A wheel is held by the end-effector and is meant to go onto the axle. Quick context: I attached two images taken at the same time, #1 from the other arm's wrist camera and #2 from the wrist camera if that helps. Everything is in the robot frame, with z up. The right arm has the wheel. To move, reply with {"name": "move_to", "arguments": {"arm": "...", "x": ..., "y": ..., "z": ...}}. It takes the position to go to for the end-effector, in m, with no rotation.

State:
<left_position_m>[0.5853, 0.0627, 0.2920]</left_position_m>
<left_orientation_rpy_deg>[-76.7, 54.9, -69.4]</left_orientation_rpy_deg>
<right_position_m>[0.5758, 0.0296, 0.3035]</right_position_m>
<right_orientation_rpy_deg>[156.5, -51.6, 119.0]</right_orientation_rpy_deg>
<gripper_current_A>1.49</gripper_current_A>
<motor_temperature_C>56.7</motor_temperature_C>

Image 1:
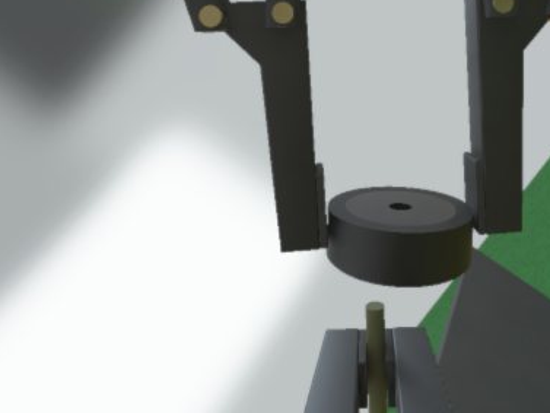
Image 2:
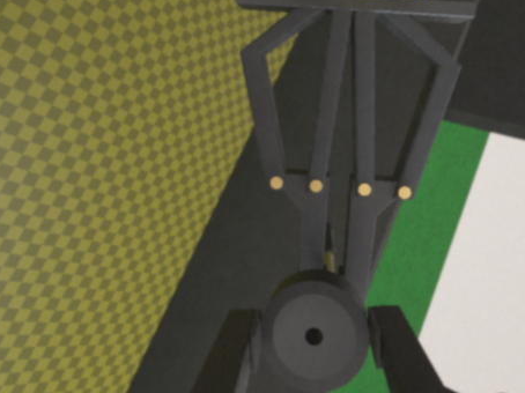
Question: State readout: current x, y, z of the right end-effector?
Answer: [0.5758, 0.0296, 0.3035]
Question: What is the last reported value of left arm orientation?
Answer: [-76.7, 54.9, -69.4]
